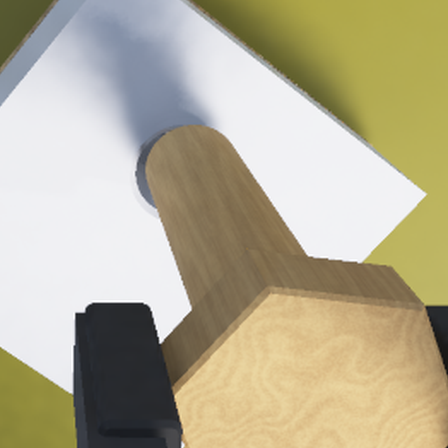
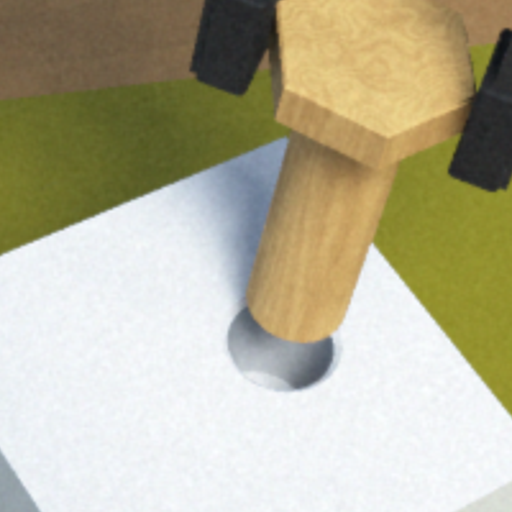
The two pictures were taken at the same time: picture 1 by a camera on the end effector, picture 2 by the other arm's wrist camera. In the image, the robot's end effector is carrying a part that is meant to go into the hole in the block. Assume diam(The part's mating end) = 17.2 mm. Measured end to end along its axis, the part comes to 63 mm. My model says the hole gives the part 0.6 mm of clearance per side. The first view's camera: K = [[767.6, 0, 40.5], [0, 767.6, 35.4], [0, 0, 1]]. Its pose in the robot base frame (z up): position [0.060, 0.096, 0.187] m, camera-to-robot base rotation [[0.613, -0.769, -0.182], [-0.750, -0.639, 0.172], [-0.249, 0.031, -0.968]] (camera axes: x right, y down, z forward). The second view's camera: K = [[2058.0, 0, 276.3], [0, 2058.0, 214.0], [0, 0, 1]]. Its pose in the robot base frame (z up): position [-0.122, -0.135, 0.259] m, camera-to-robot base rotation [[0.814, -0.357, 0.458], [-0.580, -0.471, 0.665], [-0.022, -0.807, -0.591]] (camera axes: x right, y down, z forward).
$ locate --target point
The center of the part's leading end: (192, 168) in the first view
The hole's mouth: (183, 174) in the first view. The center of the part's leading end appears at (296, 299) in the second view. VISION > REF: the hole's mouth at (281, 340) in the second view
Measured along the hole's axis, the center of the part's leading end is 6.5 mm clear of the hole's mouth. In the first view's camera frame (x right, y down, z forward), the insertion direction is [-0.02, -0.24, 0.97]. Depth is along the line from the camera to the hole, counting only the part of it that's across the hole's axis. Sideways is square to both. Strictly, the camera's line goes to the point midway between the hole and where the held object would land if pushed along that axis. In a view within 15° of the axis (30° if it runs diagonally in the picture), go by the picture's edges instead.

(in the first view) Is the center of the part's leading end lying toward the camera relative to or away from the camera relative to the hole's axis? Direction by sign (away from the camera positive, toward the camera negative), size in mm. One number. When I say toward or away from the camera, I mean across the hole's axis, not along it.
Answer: -4
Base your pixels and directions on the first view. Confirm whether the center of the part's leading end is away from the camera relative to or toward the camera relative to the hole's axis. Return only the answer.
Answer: Toward
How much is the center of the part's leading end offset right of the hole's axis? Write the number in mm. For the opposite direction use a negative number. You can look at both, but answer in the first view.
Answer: 2
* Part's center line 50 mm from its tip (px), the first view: (277, 338)
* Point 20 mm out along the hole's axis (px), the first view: (206, 224)
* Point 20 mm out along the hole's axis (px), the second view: (303, 270)
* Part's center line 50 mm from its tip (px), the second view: (358, 106)
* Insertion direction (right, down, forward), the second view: [-0.17, 0.60, 0.78]
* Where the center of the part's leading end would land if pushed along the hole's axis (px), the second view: (290, 321)
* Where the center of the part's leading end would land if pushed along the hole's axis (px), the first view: (185, 154)
